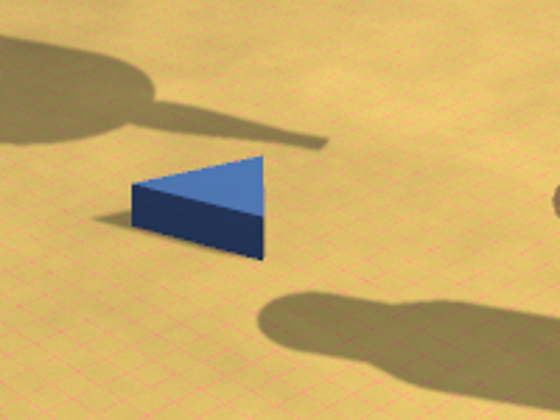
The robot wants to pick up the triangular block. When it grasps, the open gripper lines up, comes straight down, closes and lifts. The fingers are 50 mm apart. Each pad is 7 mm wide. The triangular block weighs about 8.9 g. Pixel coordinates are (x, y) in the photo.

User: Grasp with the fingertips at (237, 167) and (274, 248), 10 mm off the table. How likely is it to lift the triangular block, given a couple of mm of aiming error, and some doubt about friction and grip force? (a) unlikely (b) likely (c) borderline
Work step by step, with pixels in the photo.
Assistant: Way in: clear.
The fingers overlap it by 4 mm from their tips.
Width at the pads: 36 mm
Once gripped, the pads press on it about 5° from head-on.
Weight: about 8.9 g
Center of mass: (219, 206), 9 mm horizontally from the middle of where it's gripped
The pads can hold that.
Answer: b
